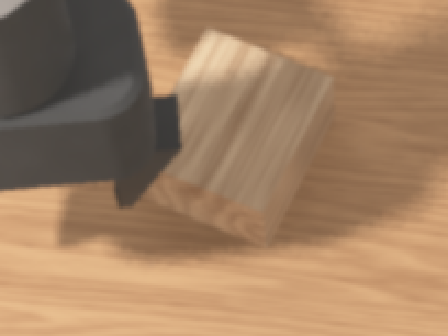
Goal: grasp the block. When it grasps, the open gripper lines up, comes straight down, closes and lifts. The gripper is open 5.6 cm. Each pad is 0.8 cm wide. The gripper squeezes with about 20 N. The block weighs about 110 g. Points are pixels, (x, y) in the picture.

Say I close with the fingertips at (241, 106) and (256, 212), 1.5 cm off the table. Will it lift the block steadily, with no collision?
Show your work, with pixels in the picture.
Way in: a finger hits the block at (262, 193).
Answer: No
